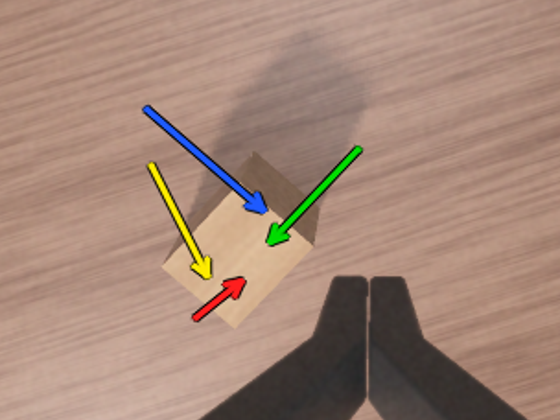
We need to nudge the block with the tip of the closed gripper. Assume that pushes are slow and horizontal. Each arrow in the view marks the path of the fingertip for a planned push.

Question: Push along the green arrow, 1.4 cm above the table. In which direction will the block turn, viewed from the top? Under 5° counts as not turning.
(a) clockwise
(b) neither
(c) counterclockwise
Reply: a
